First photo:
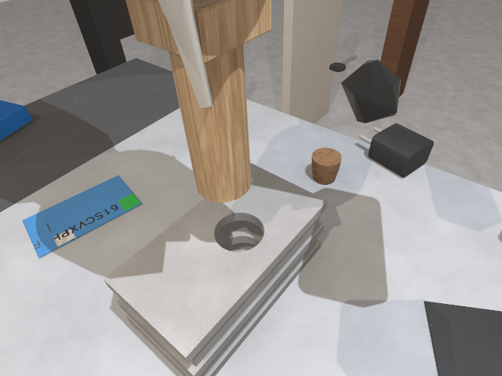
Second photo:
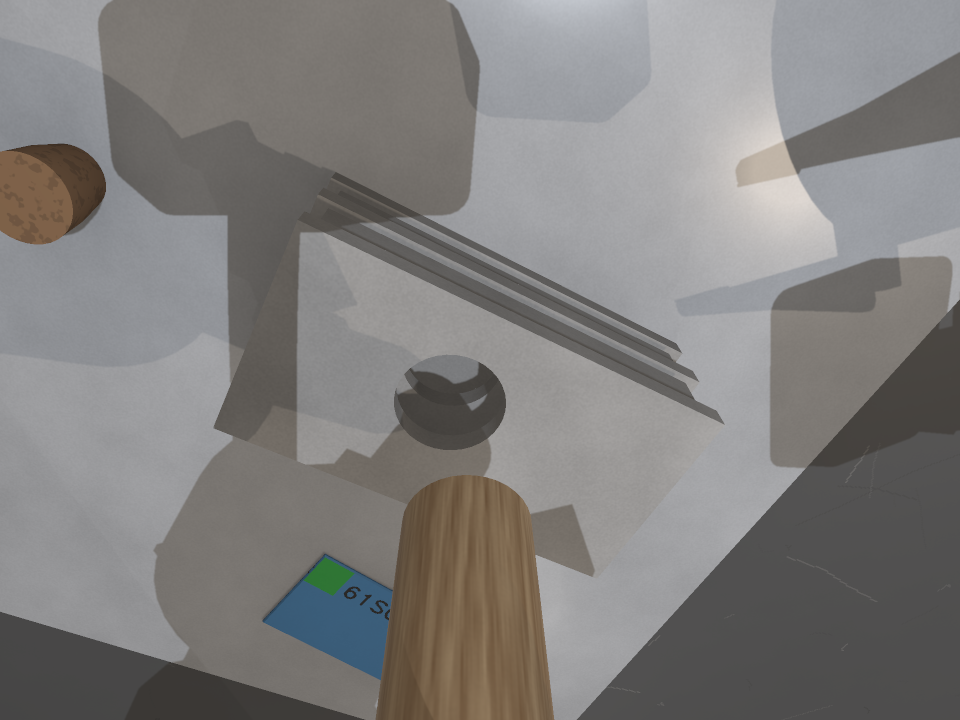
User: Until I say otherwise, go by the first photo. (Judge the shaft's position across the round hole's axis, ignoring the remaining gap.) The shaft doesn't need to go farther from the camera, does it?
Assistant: Yes, it does.
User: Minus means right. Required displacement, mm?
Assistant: -4.9 mm
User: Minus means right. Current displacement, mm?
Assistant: 4.9 mm
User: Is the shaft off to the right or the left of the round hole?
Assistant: It's off to the left.
